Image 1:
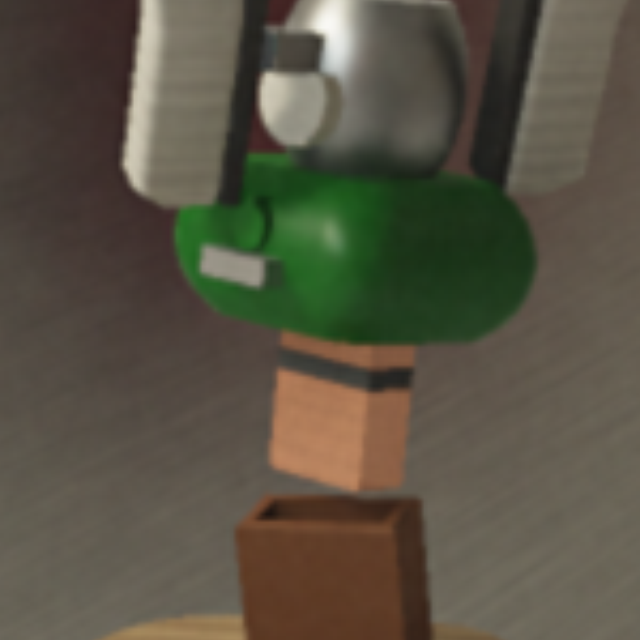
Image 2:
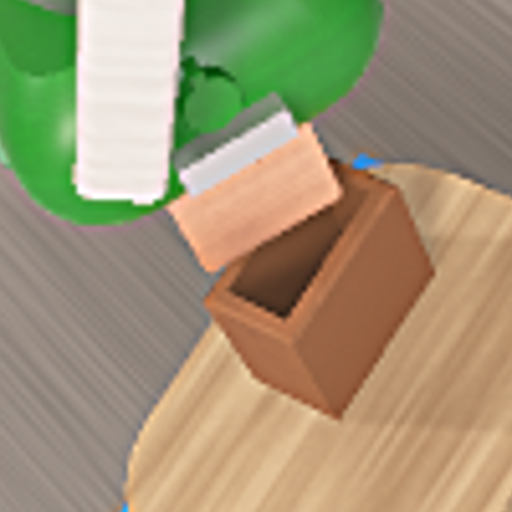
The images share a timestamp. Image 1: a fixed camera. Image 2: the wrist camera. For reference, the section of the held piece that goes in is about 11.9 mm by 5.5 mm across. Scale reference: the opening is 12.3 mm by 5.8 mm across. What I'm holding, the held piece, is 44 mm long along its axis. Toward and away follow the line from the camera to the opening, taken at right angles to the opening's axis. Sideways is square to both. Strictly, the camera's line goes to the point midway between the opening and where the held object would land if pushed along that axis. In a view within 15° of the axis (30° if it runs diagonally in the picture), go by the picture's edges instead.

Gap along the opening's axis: 2 mm
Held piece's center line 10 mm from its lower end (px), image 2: (216, 128)
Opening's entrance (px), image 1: (328, 510)

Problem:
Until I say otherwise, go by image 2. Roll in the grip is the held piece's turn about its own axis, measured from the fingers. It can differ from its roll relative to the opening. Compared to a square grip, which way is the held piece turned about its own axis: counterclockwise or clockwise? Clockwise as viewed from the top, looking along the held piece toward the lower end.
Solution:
Counterclockwise
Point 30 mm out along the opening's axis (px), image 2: (179, 21)
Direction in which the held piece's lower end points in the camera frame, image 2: [0.42, 0.55, 0.72]
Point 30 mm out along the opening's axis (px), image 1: (299, 189)
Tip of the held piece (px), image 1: (335, 477)
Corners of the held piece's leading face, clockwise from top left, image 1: (272, 467), (313, 464), (398, 488), (356, 491)
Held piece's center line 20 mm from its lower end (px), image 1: (355, 260)
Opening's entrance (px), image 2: (298, 242)
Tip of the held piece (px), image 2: (263, 215)

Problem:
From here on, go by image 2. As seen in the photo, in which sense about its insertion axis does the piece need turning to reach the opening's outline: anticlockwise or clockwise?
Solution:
anticlockwise

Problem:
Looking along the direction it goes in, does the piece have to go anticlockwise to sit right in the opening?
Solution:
Yes

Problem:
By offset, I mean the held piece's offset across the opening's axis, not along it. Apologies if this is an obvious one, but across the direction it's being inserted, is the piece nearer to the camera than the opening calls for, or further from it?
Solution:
further

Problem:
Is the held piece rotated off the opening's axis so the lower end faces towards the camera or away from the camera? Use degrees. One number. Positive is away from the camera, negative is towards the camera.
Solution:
-13

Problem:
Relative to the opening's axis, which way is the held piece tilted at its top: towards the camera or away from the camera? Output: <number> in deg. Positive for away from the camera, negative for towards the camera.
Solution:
13

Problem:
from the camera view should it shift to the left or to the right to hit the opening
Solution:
to the right

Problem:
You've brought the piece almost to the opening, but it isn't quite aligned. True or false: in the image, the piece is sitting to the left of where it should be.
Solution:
True
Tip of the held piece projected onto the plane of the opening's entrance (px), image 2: (271, 229)
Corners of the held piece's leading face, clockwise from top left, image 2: (189, 233), (314, 159), (340, 197), (211, 272)
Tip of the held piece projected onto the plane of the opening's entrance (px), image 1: (337, 500)
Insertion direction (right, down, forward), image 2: [0.36, 0.37, 0.86]

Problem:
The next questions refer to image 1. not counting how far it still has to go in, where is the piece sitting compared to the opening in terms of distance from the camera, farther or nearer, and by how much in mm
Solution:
farther, 3 mm

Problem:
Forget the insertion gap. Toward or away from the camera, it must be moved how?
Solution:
Toward the camera

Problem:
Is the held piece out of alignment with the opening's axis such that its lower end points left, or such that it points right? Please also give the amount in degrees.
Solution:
Left, 10 degrees
